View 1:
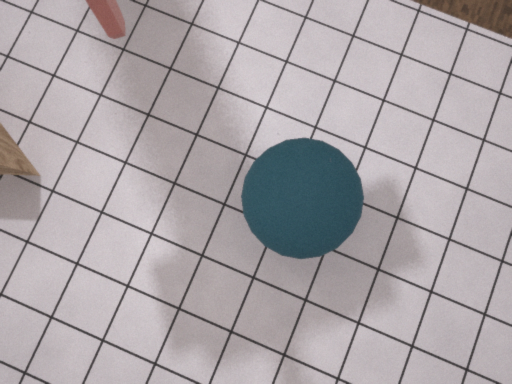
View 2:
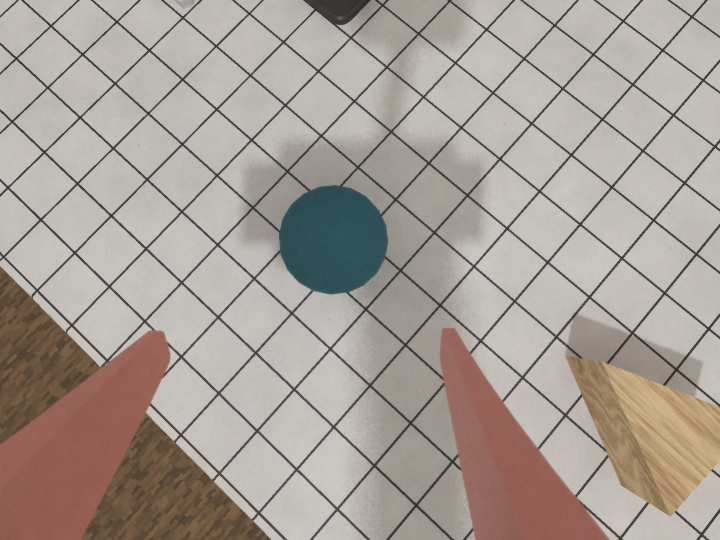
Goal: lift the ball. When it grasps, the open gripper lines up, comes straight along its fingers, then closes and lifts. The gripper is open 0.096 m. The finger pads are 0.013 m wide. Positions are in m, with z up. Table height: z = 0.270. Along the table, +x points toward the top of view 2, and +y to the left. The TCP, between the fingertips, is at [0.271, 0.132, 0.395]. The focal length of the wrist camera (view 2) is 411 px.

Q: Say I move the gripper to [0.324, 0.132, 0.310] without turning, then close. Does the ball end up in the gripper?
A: Yes
